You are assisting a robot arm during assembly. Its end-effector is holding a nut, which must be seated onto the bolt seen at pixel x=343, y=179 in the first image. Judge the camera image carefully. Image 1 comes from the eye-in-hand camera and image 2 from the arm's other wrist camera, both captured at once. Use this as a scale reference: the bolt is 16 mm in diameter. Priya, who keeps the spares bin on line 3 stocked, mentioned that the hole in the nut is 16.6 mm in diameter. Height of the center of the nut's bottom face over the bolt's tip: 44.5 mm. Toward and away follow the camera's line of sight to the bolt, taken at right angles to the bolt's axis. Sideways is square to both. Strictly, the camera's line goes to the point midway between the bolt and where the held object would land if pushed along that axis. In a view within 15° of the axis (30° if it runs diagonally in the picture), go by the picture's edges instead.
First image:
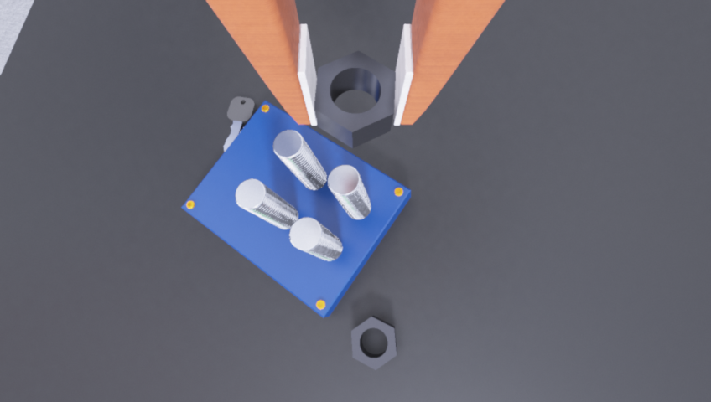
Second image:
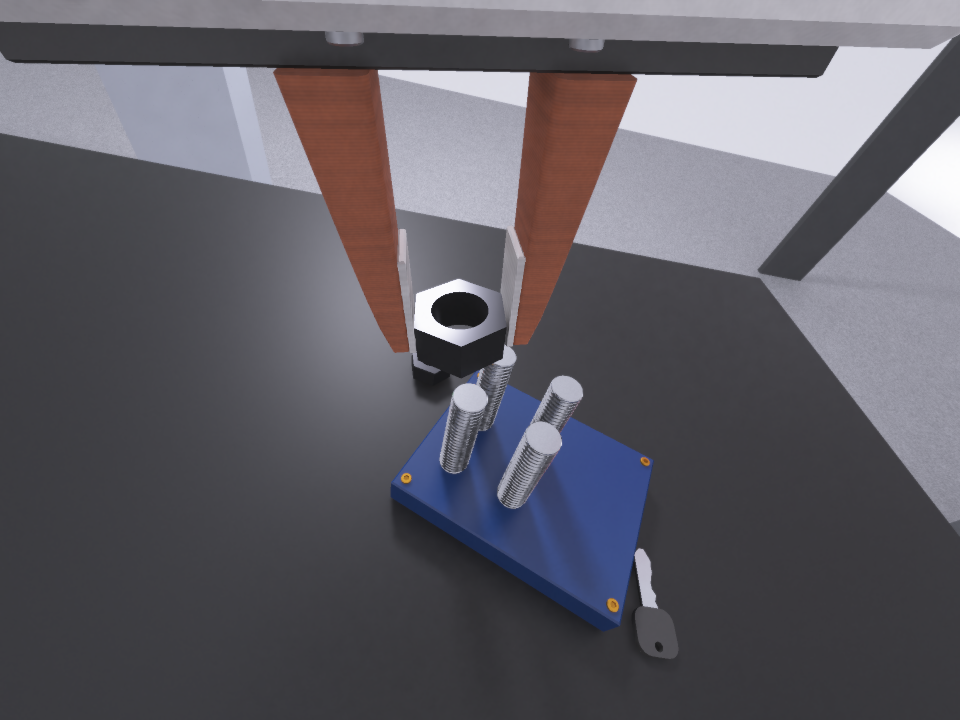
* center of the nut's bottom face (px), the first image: (355, 110)
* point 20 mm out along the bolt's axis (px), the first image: (335, 165)
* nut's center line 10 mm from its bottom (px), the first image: (355, 96)
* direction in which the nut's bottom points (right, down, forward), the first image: [0.00, 0.24, 0.97]
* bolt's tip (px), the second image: (470, 396)
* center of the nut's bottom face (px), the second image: (459, 342)
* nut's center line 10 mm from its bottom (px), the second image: (459, 319)
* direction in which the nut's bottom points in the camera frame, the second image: [-0.04, 0.67, 0.74]
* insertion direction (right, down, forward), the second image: [-0.17, 0.66, 0.73]
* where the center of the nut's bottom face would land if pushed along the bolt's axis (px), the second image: (445, 420)
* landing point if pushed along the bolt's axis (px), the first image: (367, 155)
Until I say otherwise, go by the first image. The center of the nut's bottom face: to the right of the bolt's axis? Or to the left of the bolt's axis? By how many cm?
right, 1.49 cm
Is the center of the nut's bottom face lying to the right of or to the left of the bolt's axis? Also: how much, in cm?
right, 1.49 cm
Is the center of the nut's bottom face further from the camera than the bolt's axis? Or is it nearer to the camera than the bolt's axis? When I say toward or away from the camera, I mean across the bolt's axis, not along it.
further
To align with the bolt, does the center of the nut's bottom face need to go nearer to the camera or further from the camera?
nearer
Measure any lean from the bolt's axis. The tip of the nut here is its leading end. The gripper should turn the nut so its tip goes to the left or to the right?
So the tip goes to the right.
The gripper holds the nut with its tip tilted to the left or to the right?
The tip is tilted to the left.
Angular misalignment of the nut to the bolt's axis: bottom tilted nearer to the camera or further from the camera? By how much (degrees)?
further, 3°
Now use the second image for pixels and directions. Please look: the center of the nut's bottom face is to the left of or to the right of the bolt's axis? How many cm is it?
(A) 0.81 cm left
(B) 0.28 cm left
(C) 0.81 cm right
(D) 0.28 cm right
A
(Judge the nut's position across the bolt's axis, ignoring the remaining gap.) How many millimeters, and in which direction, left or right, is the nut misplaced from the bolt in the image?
8.1 mm, left
